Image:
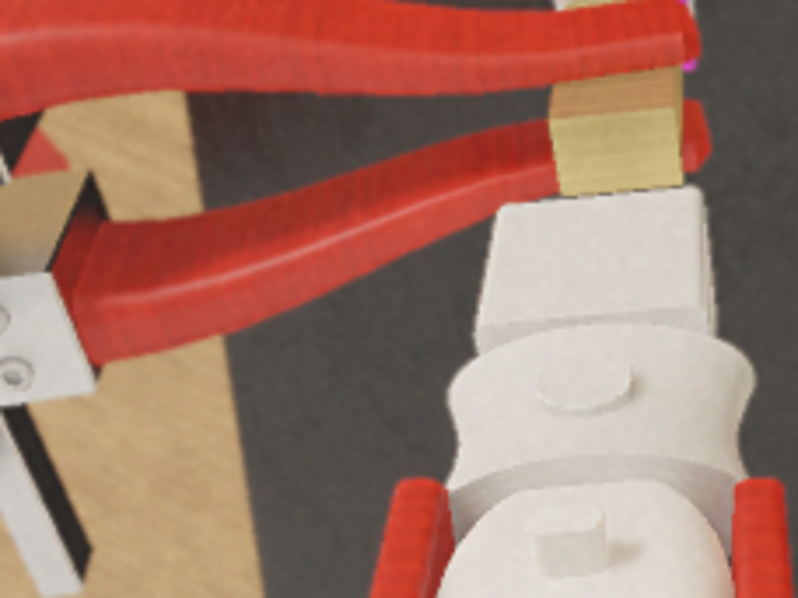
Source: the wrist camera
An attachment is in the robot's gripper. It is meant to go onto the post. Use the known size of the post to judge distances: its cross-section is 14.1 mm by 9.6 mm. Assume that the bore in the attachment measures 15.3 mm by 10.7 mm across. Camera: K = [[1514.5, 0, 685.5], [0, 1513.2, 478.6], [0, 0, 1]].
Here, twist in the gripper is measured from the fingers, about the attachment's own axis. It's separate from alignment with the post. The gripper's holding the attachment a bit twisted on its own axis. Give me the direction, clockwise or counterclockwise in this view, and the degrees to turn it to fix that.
Clockwise, 5.8°

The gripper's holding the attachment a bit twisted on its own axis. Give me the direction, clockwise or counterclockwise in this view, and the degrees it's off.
Counterclockwise, 5.8°

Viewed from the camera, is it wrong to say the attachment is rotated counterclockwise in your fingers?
No

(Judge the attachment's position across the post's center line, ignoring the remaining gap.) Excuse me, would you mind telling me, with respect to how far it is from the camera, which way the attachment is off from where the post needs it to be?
Too far from the camera

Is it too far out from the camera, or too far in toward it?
Too far out from the camera, 2.8 mm.
